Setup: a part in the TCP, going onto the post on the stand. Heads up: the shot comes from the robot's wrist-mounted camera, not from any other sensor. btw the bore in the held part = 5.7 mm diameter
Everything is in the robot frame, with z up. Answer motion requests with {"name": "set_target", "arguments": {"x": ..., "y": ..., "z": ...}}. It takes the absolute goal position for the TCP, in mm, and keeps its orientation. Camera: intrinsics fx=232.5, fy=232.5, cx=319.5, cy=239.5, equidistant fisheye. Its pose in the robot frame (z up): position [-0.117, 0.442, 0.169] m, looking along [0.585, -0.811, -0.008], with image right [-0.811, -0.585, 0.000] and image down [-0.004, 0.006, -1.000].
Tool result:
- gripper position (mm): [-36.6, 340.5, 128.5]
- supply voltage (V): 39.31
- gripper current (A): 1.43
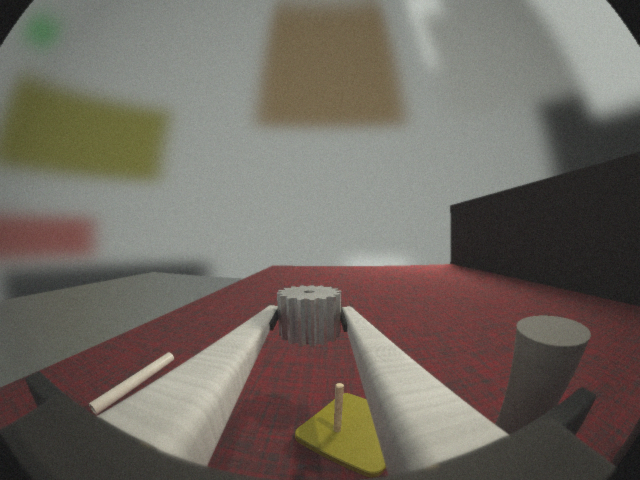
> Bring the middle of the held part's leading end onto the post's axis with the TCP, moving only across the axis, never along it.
{"name": "set_target", "arguments": {"x": -48.7, "y": 327.5, "z": 128.5}}
